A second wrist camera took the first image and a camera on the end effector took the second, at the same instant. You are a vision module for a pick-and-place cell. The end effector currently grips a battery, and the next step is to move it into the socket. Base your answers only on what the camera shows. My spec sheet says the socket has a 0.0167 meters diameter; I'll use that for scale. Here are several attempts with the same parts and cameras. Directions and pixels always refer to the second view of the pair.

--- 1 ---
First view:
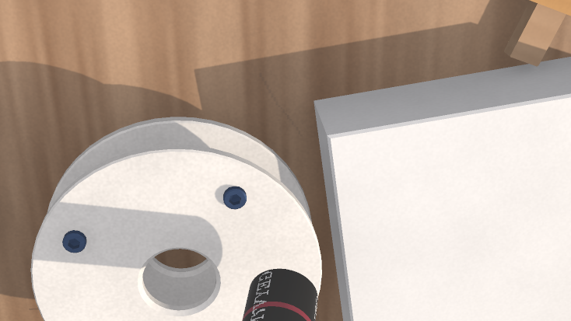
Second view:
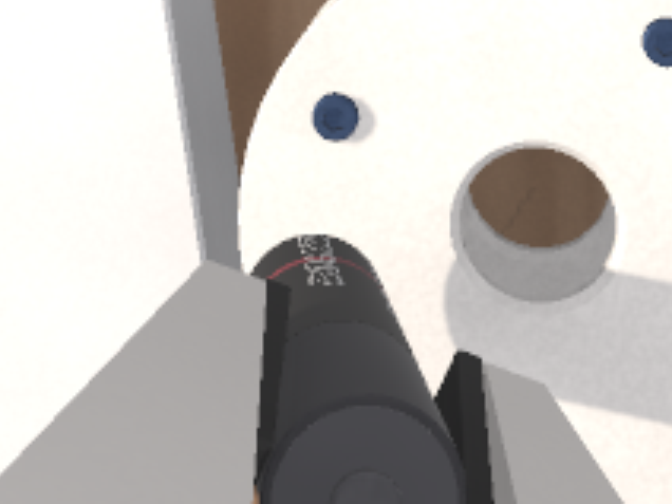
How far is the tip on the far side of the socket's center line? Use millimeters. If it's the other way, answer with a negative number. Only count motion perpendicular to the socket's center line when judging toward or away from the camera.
9

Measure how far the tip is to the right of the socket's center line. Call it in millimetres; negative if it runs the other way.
-21

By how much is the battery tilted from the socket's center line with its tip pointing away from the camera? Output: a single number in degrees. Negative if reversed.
9.5

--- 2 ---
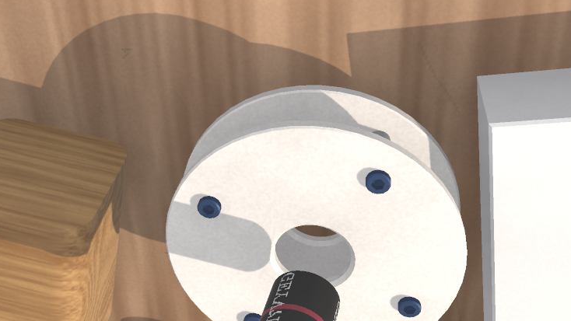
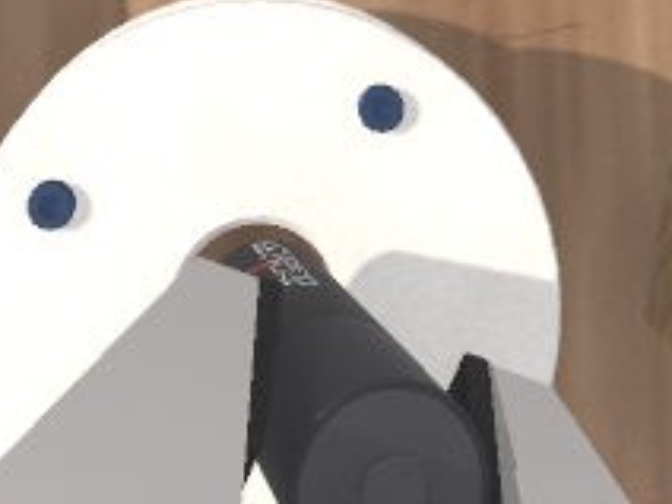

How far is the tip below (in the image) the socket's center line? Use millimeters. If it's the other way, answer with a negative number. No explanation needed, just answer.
-2

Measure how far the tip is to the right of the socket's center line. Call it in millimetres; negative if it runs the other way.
0

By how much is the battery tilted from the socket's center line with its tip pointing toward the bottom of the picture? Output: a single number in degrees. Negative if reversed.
1.6
